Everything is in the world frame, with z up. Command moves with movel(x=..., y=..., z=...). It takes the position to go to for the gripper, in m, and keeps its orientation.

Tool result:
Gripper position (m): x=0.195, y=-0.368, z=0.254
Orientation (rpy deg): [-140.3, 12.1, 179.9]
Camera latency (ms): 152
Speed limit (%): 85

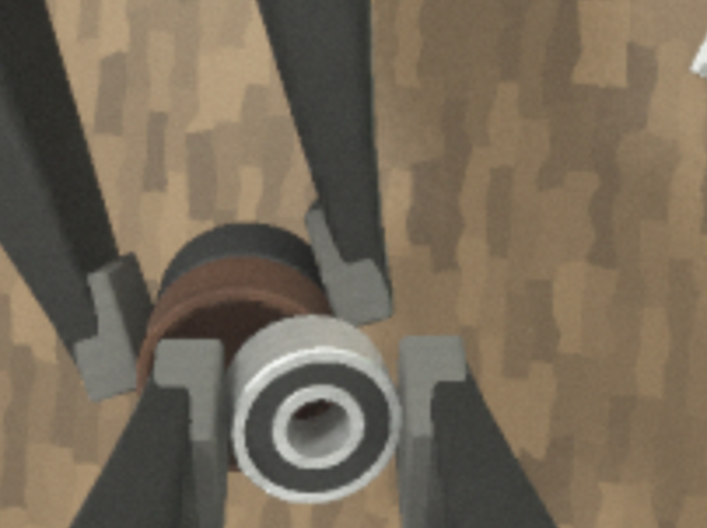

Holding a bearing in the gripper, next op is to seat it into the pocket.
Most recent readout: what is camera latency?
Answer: 152 ms
